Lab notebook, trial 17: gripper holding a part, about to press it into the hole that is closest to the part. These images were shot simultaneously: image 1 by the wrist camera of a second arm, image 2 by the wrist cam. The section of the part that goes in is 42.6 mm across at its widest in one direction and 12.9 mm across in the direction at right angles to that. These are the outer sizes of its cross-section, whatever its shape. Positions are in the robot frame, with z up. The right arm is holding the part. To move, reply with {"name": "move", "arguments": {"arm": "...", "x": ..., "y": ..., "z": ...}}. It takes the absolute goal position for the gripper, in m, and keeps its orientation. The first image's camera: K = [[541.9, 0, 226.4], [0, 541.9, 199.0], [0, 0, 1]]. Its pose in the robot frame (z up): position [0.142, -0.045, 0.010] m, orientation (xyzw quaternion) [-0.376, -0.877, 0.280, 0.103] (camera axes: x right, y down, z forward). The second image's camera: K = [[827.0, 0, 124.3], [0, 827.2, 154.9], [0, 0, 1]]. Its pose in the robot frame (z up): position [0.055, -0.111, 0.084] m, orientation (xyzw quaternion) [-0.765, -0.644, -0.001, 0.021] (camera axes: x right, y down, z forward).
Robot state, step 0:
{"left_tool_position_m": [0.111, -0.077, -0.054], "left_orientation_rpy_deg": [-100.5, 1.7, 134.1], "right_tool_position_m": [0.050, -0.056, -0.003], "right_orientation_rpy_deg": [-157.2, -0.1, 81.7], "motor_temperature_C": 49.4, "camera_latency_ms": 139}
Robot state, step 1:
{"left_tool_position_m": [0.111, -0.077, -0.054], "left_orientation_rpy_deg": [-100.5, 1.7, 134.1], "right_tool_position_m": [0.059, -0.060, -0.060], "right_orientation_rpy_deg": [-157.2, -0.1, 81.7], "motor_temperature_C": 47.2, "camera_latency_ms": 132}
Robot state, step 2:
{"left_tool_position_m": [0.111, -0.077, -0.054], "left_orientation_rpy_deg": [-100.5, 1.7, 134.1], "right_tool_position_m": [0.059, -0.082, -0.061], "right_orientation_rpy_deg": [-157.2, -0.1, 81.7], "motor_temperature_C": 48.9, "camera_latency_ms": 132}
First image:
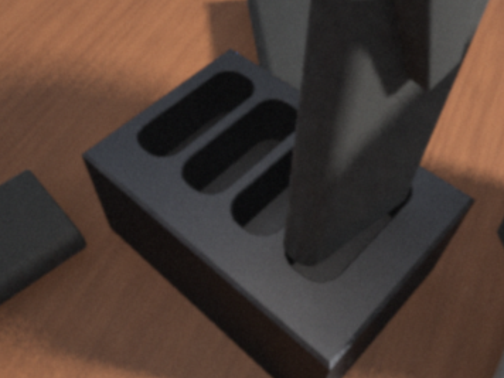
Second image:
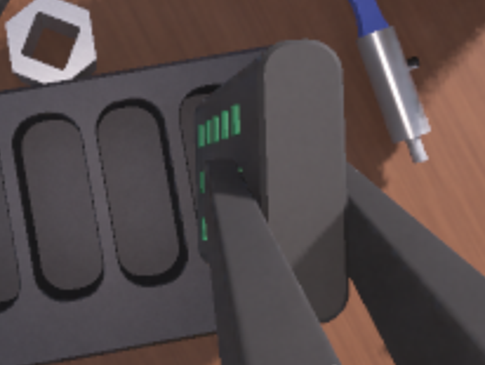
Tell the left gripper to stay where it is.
{"name": "move", "arguments": {"arm": "left", "x": 0.111, "y": -0.077, "z": -0.054}}
